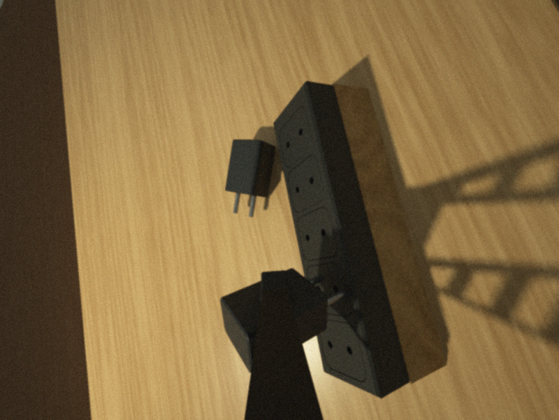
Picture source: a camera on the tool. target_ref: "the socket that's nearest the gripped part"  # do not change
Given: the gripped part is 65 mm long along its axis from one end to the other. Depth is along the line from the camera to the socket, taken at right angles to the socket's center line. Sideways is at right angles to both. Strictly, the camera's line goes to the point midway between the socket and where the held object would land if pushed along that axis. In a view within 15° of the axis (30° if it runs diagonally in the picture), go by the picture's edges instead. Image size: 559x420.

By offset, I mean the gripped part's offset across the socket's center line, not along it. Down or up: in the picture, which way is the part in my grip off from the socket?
up
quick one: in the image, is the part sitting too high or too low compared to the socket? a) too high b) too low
a
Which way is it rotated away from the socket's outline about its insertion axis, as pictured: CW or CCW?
CW
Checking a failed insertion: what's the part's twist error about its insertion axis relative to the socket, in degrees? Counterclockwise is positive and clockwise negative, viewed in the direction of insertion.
-33°
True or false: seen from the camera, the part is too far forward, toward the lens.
True
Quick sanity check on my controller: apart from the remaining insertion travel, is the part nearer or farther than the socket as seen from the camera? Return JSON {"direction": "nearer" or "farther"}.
{"direction": "nearer"}
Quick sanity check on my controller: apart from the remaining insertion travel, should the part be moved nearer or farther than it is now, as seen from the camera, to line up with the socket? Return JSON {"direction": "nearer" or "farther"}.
{"direction": "farther"}
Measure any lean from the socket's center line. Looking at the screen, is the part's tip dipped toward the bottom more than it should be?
No
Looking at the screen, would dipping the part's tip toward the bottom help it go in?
Yes
